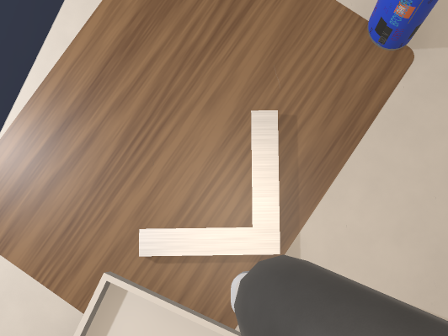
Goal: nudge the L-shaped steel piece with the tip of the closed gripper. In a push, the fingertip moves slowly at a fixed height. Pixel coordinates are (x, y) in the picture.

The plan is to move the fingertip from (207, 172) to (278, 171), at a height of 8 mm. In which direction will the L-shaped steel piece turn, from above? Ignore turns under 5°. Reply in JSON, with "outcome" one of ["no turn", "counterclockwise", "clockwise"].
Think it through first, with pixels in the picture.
In the picture, it goes mostly right.
The center of mass is at (235, 208).
The push's line passes above the center of mass.
Pushing right, above the center of mass, turns it clockwise.
Answer: {"outcome": "clockwise"}
